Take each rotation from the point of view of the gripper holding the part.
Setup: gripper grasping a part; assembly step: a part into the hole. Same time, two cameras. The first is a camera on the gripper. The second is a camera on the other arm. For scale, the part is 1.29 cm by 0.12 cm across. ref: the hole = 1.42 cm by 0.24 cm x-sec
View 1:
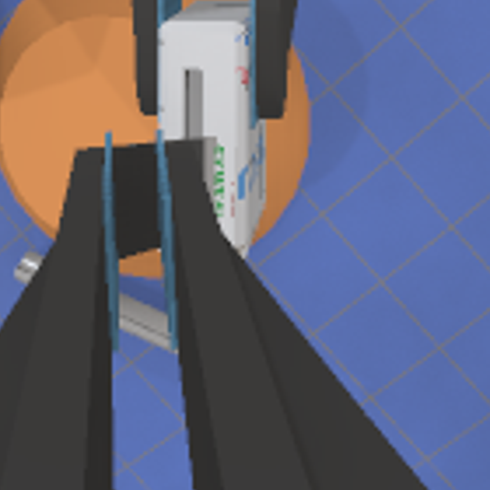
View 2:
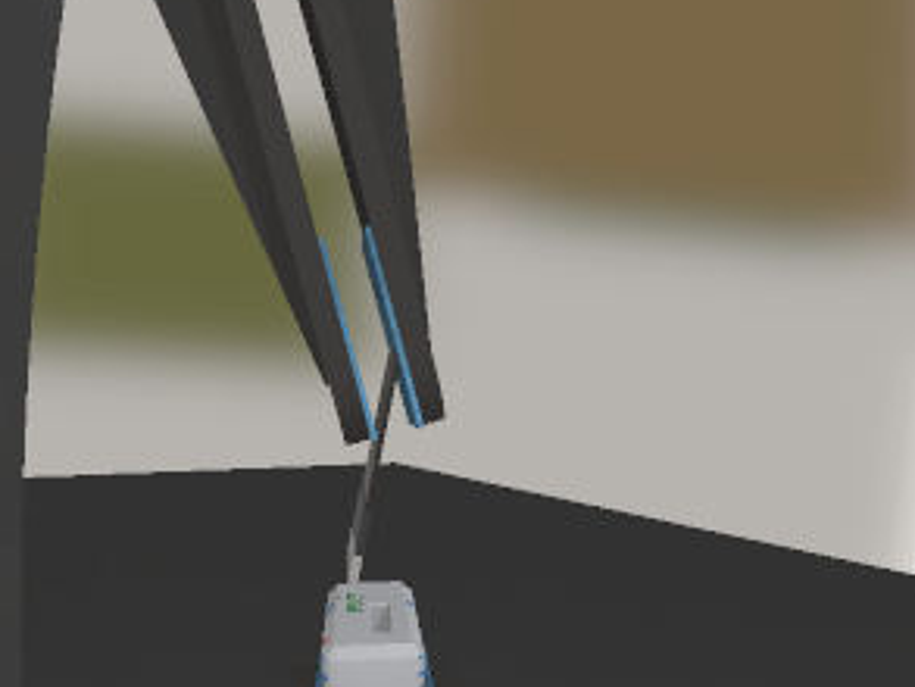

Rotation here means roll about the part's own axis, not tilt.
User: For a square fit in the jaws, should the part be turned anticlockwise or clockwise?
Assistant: Anticlockwise
